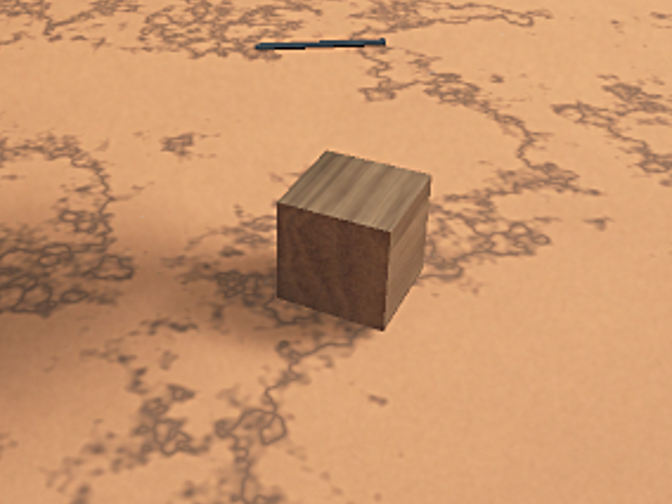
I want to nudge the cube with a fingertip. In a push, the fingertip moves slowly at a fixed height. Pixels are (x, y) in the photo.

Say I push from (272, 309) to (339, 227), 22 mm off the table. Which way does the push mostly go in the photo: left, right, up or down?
up

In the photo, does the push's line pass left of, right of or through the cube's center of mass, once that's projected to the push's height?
Through it

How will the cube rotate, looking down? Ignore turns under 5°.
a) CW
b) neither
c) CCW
b
